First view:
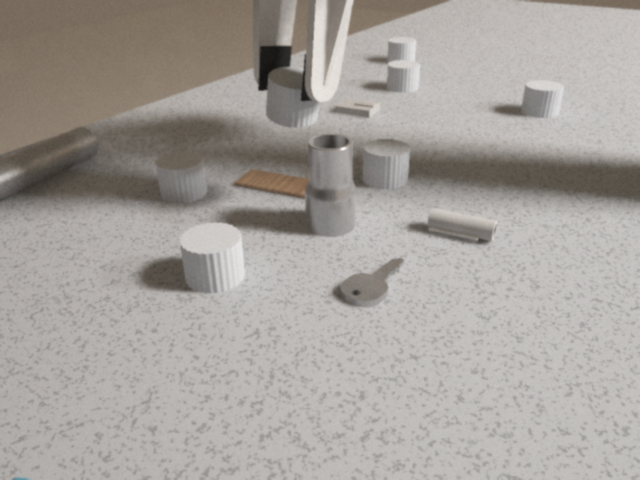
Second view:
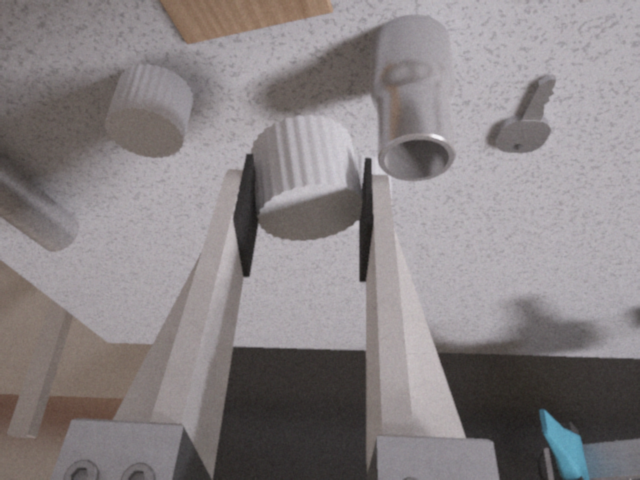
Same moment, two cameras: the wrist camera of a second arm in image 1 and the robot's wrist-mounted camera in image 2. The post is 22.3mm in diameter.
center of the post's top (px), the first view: (330, 141)
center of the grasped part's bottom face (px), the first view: (291, 115)
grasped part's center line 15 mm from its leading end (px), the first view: (294, 88)
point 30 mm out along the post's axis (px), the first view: (330, 80)
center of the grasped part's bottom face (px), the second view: (301, 149)
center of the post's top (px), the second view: (416, 159)
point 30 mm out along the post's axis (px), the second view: (421, 252)
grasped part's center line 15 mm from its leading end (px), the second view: (308, 195)
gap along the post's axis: 4 mm
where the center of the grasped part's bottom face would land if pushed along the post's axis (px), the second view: (302, 137)
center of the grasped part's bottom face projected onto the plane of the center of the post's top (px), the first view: (291, 123)

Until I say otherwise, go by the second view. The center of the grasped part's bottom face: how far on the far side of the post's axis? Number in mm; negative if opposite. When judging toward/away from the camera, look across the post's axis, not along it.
-10

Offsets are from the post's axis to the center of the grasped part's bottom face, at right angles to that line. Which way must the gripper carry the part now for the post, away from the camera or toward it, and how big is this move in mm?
Away from the camera, 10 mm.

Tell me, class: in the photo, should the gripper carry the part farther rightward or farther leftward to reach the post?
It should carry it farther rightward.

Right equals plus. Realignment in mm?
32 mm

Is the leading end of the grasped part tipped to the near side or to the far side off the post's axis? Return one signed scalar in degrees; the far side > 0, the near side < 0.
-2

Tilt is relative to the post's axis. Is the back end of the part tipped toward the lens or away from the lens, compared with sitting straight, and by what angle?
Away from the lens, 2°

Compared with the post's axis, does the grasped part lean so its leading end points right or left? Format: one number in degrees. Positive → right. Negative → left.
-11

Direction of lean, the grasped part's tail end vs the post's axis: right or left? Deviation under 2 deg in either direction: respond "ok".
right

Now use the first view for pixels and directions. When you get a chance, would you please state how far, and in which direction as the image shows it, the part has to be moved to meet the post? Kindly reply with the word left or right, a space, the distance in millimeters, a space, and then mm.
right 19 mm

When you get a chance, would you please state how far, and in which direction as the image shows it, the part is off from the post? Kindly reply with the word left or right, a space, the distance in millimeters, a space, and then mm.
left 19 mm
